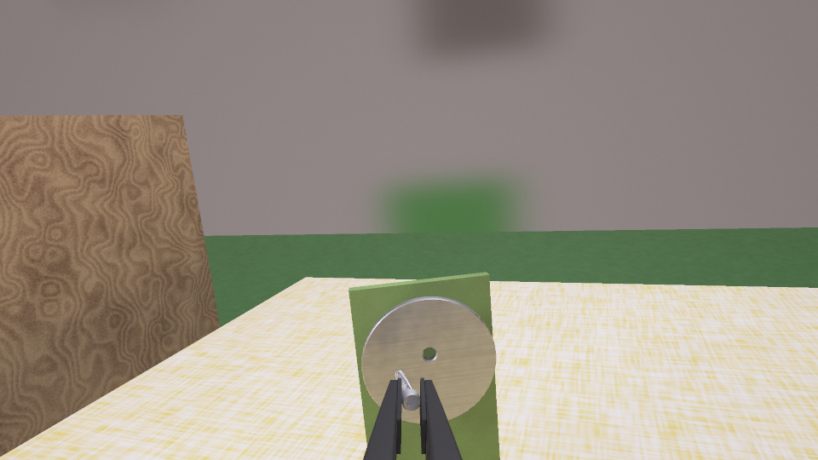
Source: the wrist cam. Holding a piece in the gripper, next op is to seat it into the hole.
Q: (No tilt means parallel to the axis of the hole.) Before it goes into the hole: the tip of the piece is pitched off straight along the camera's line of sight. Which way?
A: Away from the lens
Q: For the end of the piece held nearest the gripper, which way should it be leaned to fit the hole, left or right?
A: left
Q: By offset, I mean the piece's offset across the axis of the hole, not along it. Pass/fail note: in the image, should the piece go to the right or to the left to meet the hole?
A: To the right
